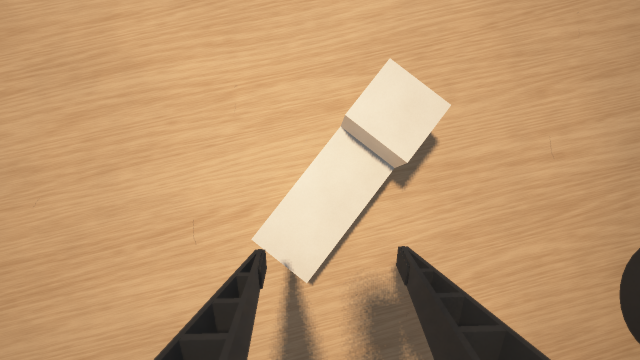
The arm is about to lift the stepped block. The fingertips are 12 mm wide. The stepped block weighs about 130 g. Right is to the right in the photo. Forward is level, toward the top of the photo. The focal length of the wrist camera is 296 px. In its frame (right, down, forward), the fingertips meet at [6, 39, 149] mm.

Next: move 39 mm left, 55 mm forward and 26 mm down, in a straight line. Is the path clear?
Yes
